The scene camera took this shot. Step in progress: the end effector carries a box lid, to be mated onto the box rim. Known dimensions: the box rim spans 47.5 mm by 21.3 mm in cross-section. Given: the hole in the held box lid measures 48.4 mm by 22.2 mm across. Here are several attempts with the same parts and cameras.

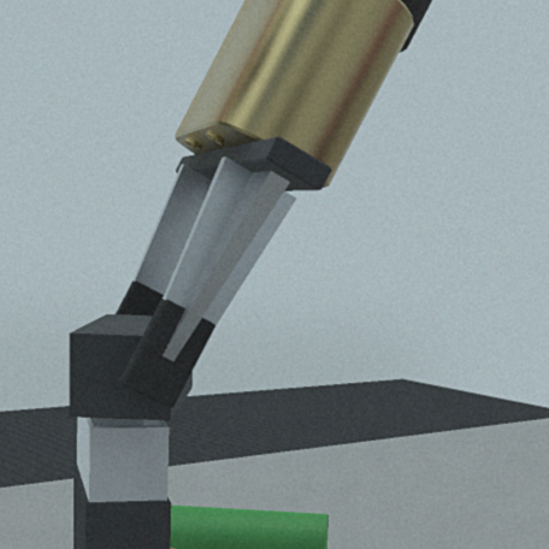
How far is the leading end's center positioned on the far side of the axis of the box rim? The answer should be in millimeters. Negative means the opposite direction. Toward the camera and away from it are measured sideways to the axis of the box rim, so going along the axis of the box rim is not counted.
-10.6
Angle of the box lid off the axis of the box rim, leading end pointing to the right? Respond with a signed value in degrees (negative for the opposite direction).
0
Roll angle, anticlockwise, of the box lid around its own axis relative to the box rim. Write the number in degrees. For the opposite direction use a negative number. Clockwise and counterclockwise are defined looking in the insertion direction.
-16
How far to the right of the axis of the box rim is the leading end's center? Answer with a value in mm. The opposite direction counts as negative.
4.3
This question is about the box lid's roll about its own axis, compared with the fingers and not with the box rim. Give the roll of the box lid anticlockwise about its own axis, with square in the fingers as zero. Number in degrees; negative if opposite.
-16
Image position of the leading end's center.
(135, 402)
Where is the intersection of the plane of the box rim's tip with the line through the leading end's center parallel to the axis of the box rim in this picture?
(135, 419)

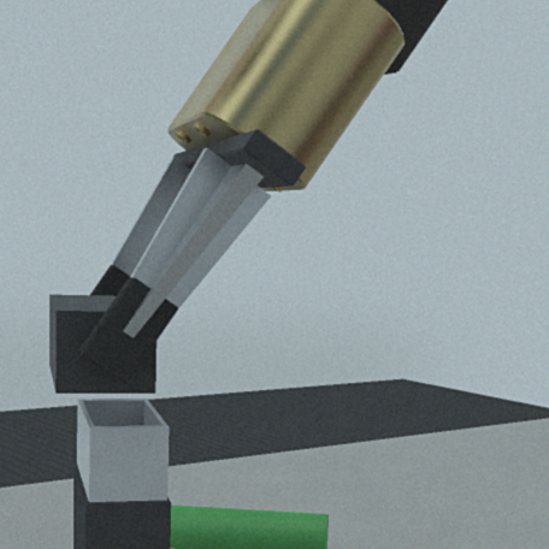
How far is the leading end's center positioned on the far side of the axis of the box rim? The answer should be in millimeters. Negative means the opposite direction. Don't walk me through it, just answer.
-1.9
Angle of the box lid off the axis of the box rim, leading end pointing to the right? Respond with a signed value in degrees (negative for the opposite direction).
0
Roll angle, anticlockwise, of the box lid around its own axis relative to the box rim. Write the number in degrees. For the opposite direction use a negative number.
-1
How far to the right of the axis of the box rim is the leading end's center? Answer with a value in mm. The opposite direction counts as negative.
-6.2
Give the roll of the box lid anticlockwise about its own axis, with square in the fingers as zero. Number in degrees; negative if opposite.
0
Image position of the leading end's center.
(99, 379)
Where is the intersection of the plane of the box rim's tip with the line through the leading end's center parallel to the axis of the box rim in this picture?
(98, 413)

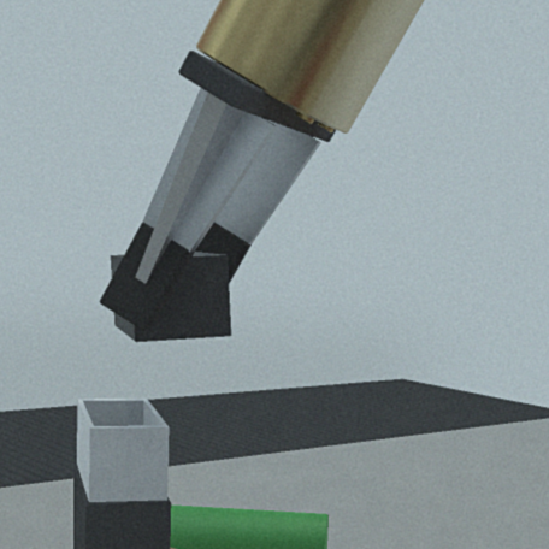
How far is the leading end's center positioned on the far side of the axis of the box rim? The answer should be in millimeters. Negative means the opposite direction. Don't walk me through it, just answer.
1.1
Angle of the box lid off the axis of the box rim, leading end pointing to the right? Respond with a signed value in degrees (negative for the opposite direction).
4
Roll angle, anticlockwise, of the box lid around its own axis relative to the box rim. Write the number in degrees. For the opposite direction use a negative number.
0
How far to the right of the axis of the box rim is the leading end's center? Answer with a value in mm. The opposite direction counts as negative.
13.6
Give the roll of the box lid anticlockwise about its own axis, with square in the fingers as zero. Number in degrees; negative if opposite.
26
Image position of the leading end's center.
(169, 331)
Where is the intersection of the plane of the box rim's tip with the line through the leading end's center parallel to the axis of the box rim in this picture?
(167, 412)

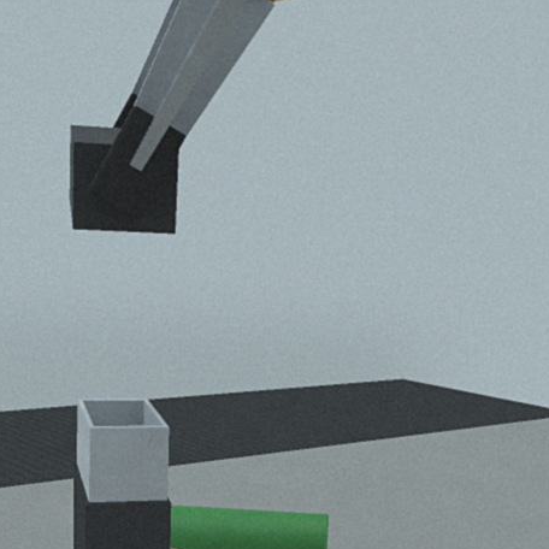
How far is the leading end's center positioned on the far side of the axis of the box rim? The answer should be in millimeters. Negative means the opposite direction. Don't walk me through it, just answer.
-4.6
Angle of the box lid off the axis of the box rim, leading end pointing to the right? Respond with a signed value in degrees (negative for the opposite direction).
-1
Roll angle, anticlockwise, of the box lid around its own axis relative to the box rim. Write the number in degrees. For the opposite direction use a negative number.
-3
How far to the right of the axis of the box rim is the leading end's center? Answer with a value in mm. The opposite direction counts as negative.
-1.2
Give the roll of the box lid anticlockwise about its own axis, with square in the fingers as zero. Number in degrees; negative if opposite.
3
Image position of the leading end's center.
(118, 216)
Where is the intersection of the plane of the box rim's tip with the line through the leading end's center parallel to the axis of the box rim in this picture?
(116, 415)

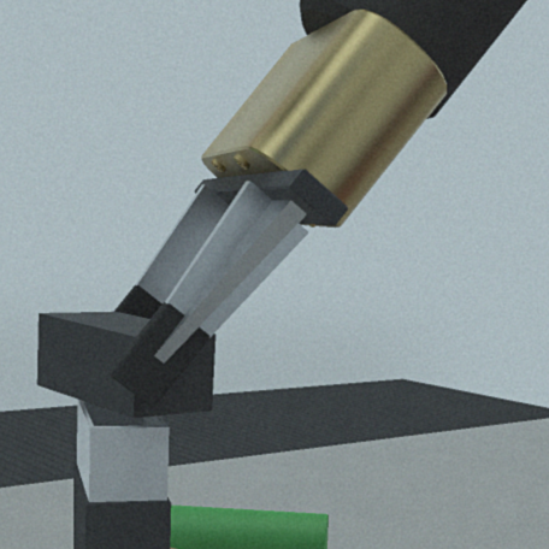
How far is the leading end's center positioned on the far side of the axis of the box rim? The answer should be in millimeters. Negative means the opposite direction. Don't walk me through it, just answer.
0.1
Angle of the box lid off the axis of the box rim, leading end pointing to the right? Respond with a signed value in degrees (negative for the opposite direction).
-1
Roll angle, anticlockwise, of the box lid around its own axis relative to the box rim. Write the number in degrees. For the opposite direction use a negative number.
26
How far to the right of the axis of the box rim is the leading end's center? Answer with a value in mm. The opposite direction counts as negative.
0.3
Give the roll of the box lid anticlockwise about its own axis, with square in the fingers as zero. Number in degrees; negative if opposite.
26
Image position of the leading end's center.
(121, 398)
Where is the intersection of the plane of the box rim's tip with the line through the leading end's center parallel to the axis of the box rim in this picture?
(121, 412)

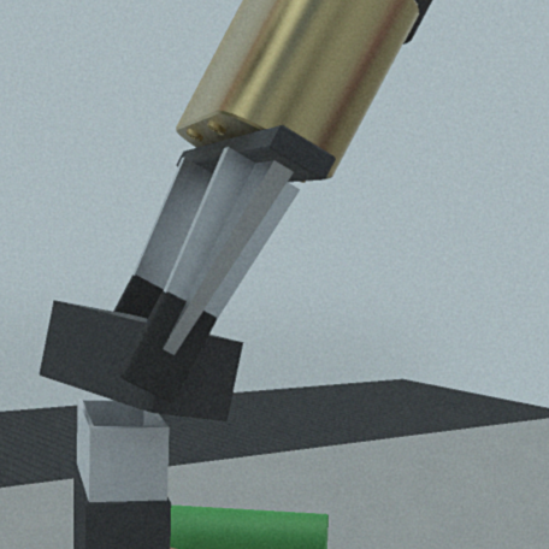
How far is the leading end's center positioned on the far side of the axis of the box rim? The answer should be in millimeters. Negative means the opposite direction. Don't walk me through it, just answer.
-15.9
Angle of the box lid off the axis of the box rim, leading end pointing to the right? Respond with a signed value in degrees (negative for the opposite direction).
-10
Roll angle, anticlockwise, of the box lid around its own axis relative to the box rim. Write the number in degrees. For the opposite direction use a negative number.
30
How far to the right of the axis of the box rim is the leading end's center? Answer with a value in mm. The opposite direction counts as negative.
2.7
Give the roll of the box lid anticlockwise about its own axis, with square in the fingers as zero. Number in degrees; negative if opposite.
30
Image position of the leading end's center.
(130, 398)
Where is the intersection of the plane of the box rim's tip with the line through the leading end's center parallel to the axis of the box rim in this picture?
(130, 422)

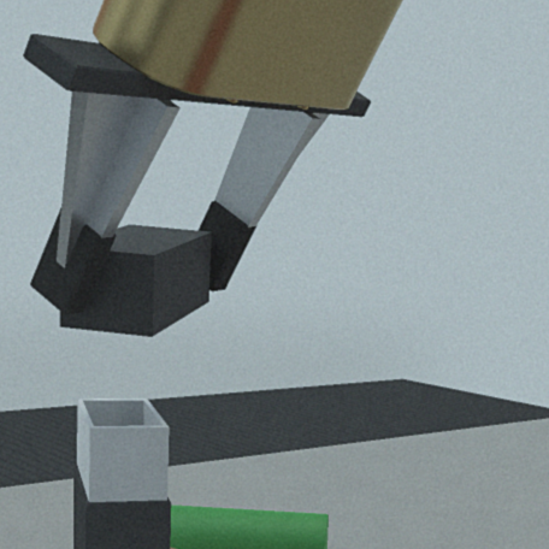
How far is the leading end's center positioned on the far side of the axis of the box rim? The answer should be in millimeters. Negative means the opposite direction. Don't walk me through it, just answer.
0.9
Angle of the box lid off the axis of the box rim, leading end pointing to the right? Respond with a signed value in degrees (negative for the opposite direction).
0
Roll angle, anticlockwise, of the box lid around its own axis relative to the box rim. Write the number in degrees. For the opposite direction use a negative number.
-27
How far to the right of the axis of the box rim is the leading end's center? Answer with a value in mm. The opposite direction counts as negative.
5.0
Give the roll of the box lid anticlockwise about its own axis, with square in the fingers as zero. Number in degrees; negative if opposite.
19
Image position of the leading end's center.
(139, 314)
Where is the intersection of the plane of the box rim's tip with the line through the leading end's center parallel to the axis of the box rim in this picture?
(138, 411)

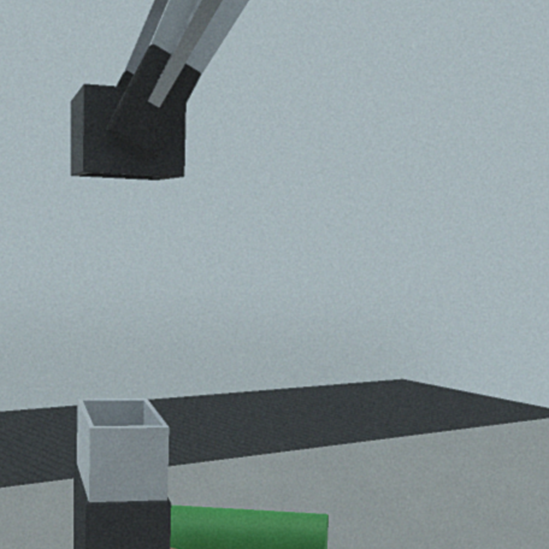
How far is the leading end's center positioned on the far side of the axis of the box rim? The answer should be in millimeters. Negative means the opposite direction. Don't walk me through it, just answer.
0.0
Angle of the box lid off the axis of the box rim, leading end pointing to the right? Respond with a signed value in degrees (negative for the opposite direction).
0
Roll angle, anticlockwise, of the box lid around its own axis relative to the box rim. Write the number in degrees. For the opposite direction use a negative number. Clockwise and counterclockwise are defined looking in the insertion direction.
0
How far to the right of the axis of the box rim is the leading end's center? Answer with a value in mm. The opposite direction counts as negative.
0.0
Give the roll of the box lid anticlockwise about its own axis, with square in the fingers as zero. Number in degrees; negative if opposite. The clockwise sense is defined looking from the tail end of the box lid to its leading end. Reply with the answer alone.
0
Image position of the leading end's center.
(123, 176)
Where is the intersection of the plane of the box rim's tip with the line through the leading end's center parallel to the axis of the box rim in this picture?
(120, 412)
